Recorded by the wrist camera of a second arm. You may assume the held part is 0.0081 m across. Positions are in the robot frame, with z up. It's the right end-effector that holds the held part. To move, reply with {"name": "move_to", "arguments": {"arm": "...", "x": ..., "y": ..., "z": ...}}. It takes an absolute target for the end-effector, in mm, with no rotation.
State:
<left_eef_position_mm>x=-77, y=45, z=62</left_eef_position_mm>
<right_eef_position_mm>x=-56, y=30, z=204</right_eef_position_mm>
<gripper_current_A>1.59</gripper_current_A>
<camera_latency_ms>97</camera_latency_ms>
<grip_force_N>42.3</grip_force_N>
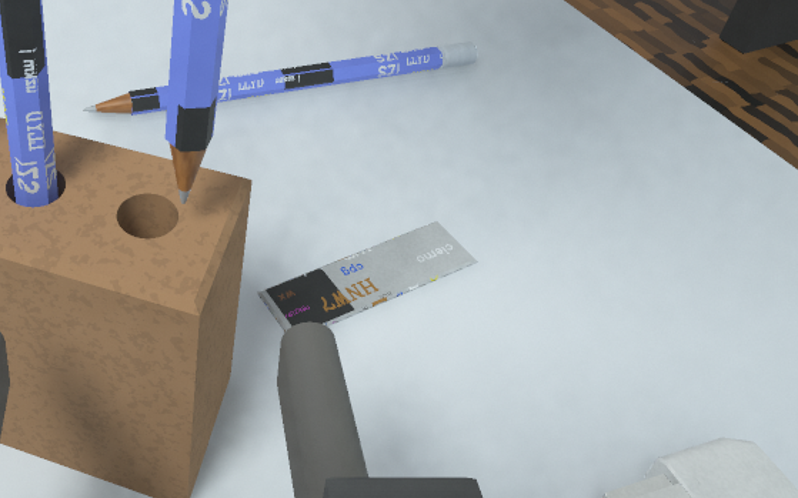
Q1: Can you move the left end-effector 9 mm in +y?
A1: {"name": "move_to", "arguments": {"arm": "left", "x": -77, "y": 54, "z": 62}}
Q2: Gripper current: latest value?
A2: 1.59 A
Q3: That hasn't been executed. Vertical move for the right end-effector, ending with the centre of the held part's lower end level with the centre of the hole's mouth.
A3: {"name": "move_to", "arguments": {"arm": "right", "x": -56, "y": 30, "z": 198}}
